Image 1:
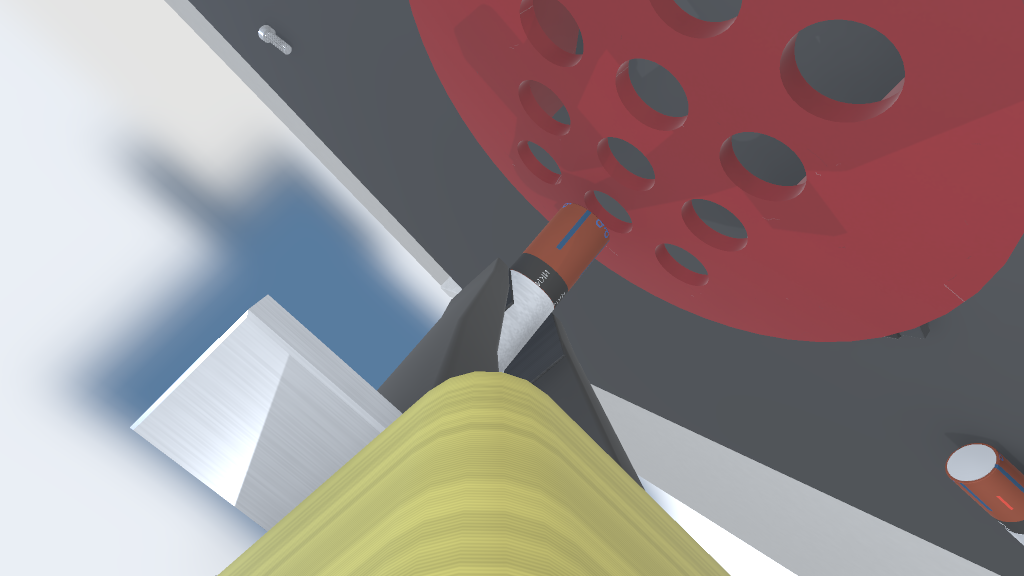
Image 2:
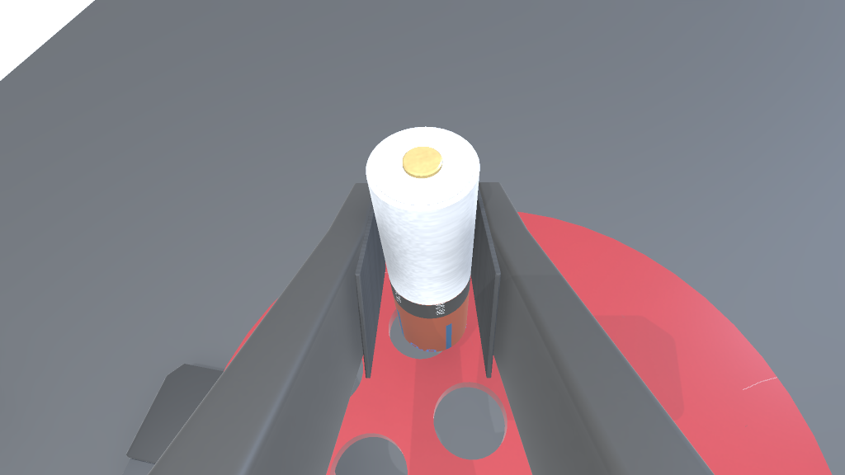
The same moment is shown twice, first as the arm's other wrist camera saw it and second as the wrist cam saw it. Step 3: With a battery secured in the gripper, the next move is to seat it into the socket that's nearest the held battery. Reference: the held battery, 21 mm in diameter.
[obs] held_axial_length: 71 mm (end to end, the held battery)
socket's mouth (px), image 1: [607, 212]
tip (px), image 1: [586, 223]
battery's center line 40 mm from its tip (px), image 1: [517, 305]
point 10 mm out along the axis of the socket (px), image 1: [591, 231]
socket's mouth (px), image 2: [421, 327]
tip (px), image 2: [433, 320]
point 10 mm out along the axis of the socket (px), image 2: [420, 314]
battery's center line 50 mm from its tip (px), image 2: [426, 227]
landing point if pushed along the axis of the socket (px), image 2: [433, 332]
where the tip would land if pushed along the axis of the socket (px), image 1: [603, 203]

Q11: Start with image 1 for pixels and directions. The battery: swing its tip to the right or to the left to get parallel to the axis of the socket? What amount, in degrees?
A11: right, 1°

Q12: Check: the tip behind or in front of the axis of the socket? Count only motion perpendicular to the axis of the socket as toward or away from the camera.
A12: in front

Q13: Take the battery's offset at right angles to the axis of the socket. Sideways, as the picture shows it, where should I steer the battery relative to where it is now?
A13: Further right

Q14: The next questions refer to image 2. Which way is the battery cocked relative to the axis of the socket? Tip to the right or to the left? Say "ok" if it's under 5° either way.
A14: ok

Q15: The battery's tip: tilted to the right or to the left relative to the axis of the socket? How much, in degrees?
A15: right, 1°

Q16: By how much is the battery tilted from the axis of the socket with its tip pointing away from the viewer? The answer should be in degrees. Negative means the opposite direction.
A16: 0
